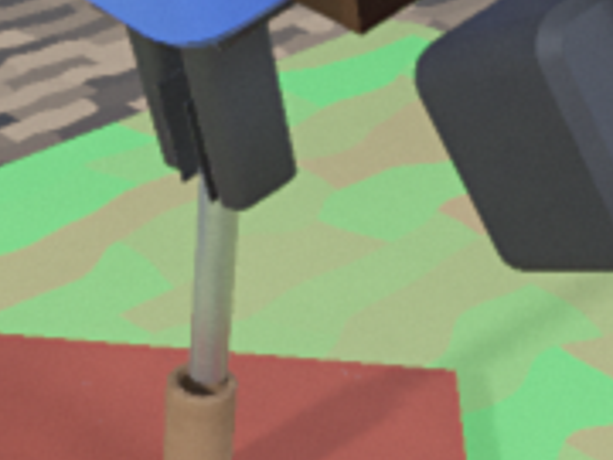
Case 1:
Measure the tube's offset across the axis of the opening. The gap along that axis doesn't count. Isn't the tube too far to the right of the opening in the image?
Yes
